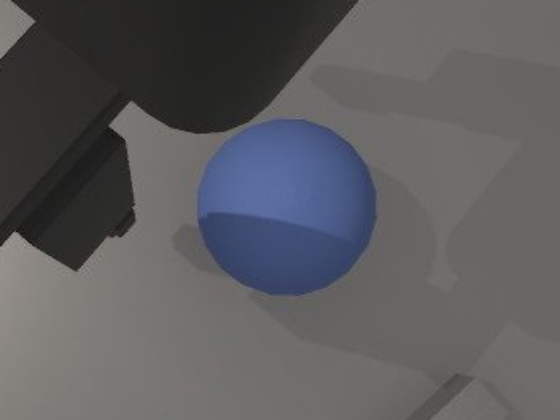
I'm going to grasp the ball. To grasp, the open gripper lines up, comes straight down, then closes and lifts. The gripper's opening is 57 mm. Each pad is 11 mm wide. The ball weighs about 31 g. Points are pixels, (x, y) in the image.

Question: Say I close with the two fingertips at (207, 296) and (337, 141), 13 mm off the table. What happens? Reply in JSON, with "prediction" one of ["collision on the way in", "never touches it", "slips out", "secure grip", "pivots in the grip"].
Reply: {"prediction": "secure grip"}
